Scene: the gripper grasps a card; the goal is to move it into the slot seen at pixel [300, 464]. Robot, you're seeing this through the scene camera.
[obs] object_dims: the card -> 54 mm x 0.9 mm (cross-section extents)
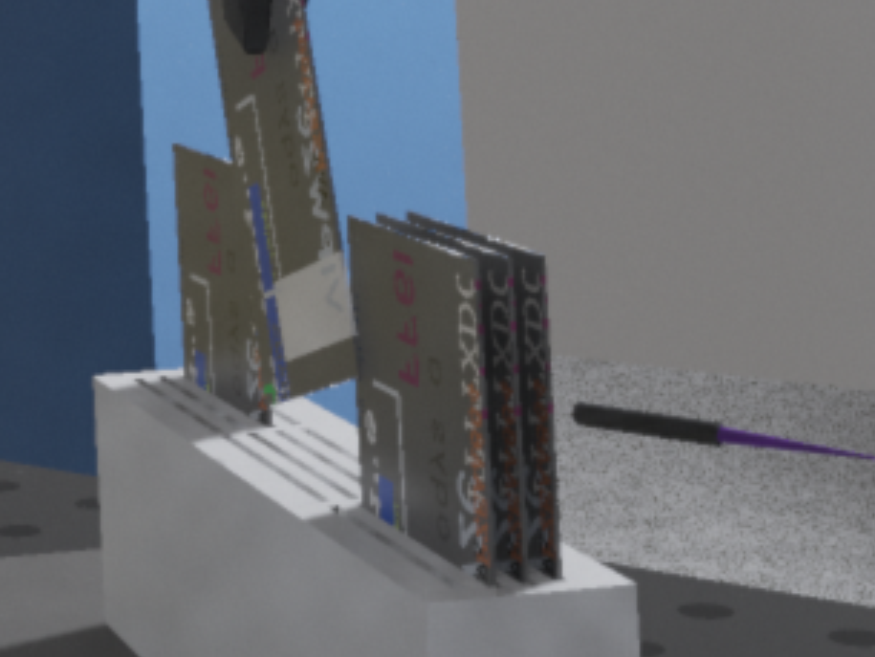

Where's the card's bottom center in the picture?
(312, 393)
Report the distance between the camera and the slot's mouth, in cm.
53.8 cm
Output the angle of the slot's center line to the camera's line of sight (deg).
77
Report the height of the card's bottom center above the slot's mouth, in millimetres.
15.9
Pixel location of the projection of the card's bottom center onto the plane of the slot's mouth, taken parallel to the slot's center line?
(317, 478)
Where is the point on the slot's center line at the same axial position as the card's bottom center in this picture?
(296, 380)
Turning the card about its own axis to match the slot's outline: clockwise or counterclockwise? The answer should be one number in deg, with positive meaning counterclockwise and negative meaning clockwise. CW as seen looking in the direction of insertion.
1
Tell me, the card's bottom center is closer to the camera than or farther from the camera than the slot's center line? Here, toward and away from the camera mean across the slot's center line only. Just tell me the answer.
Closer
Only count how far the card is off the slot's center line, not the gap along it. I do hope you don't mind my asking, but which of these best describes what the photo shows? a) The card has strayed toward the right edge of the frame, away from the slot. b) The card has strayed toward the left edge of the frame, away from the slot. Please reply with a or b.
a
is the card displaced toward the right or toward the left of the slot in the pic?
toward the right
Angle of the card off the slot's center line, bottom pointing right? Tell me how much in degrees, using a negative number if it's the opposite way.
6
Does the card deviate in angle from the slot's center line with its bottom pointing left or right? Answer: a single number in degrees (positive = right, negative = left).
6
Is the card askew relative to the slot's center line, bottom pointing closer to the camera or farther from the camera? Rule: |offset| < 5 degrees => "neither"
Closer
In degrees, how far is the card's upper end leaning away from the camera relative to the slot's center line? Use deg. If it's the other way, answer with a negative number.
16
